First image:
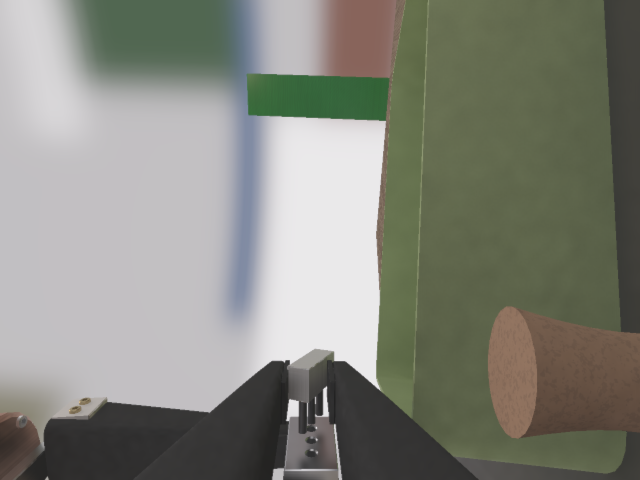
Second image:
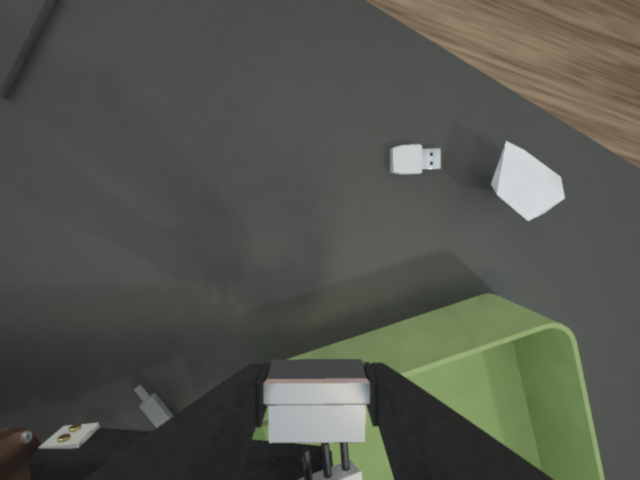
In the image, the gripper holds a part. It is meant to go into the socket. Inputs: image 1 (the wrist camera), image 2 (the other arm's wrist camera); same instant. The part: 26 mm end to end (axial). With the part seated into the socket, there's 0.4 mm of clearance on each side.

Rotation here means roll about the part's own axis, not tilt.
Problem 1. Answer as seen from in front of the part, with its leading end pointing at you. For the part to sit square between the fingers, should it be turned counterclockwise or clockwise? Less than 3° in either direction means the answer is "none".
clockwise

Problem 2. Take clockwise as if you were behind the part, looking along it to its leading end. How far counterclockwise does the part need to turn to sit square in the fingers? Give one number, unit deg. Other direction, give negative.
+25

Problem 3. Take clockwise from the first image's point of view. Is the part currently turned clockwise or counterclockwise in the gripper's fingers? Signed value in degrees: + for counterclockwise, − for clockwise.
-25
